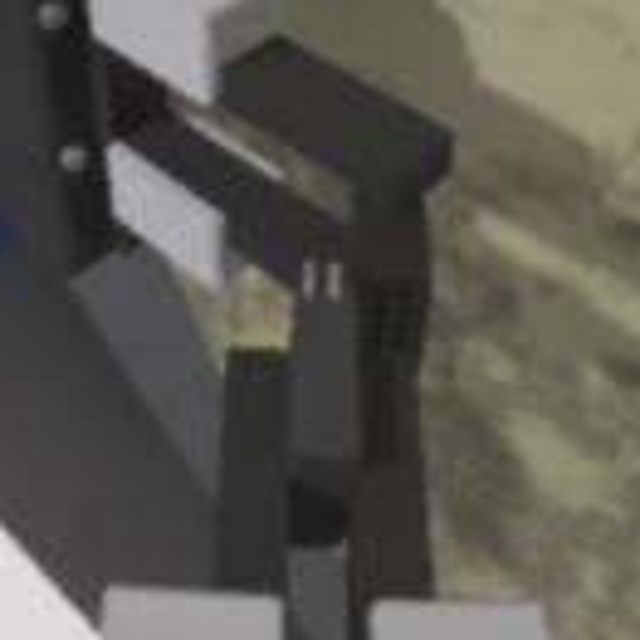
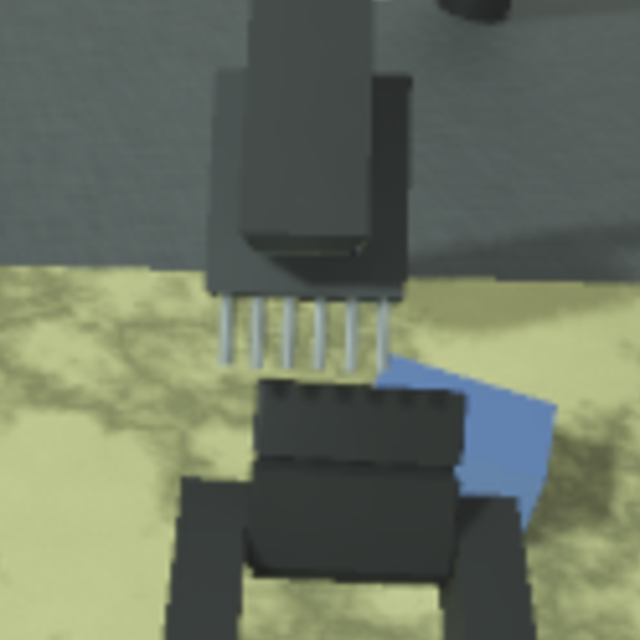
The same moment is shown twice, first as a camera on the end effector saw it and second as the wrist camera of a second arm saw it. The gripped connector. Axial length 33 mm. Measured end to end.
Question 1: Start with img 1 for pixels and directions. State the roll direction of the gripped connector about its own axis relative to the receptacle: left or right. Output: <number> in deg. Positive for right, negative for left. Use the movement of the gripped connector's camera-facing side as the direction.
4

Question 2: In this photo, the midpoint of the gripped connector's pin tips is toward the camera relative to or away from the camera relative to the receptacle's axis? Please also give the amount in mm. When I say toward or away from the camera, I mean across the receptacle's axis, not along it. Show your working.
Img 1: tip at [315, 309], receptacle at [388, 334]
Img 2: tip at [303, 369], receptacle at [359, 385]
Let g be the gap along the axis, d the offset away from img 1's camera, and s the offset to the right in img 1
s ≈ -10.5 mm
In img 1 it looks -4.2 mm out along the axis: 0.77 g + 0.64 d + 0.03 s = -4.2
In img 2 it looks -6.4 mm across the axis (right is positive): 0.99 d - 0.16 s = -6.4
Solving: g = 1.7 mm, d = -8.2 mm
So: Toward, 8.2 mm

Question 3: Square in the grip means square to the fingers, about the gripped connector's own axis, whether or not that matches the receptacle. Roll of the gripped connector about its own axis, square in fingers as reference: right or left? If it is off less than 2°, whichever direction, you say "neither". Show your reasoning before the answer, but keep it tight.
Across its tip, its midline runs from [298, 308] to [332, 310]
Square in the fingers, that would run from [298, 308] to [332, 310]
So it's rolled about 0°
So: neither
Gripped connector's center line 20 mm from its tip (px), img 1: [316, 420]
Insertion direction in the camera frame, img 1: [-0.02, -0.65, 0.76]
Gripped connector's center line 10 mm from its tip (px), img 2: [306, 280]
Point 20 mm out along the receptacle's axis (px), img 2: [370, 223]
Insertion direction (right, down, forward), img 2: [-0.07, 0.99, -0.08]
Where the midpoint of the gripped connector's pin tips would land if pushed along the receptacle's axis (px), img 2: [302, 383]
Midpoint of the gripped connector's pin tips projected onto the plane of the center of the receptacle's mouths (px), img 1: [315, 300]
